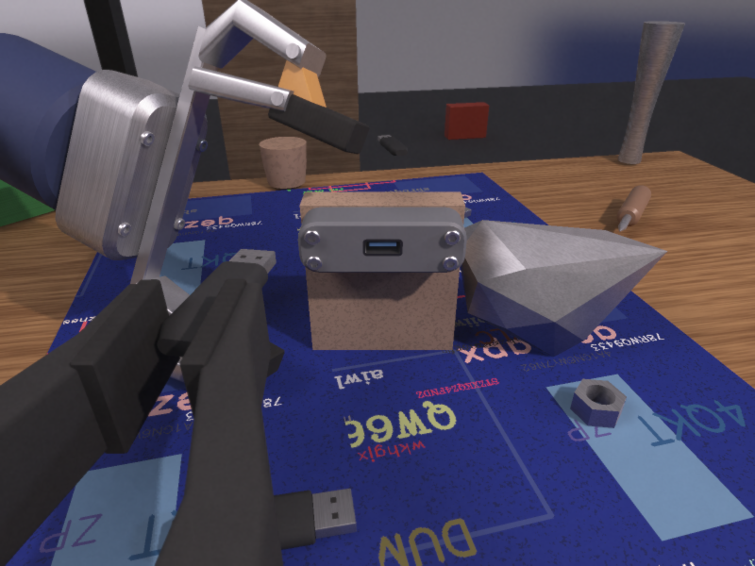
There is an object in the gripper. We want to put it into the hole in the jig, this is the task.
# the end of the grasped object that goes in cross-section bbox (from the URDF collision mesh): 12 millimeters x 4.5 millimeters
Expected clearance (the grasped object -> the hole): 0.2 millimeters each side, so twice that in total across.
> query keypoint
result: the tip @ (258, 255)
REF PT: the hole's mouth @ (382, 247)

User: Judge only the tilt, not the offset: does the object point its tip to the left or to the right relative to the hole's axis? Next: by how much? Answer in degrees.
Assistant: 10° right
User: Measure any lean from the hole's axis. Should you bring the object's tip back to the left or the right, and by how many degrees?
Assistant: The left, 10°
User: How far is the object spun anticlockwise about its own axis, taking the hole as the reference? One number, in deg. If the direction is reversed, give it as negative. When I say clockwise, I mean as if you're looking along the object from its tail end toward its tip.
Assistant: 0
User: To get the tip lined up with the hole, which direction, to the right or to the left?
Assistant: Right
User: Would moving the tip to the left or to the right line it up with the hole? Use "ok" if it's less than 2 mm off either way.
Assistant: Right
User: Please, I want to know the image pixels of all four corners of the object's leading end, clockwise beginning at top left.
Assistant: (240, 248), (275, 250), (276, 263), (242, 260)
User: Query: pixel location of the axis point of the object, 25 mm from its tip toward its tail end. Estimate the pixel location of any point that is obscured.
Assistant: (225, 293)
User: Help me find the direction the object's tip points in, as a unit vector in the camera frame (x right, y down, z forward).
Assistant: [0.18, -0.48, 0.86]
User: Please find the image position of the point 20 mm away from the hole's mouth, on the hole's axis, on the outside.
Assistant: (382, 276)
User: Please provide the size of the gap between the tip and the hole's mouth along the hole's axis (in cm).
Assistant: 1.28
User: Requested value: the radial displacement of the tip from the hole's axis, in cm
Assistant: 4.13
